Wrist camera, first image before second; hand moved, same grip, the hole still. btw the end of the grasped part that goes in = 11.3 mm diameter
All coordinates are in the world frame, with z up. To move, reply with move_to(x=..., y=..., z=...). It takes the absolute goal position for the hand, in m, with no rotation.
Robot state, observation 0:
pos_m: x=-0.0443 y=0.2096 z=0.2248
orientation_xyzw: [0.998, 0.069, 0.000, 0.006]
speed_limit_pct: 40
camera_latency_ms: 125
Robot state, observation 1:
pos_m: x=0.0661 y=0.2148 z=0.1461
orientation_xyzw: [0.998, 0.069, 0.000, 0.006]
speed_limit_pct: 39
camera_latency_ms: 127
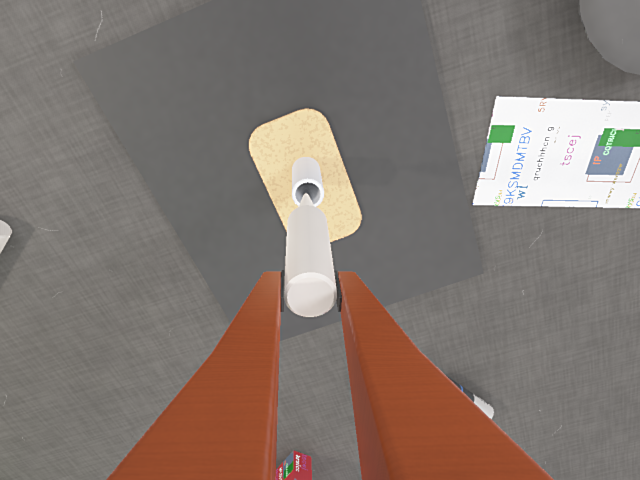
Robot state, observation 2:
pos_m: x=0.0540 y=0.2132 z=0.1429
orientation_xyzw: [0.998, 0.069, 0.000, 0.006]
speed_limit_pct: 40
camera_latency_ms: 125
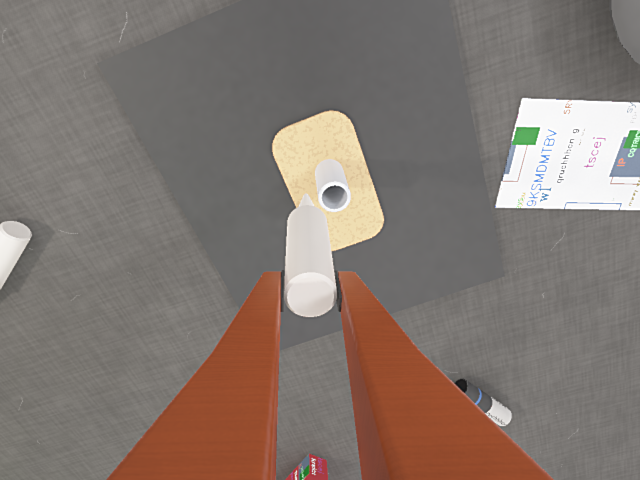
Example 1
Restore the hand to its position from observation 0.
move_to(x=-0.0443, y=0.2096, z=0.2248)

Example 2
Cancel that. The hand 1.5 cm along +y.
move_to(x=0.0540, y=0.2282, z=0.1429)

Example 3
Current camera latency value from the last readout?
125 ms
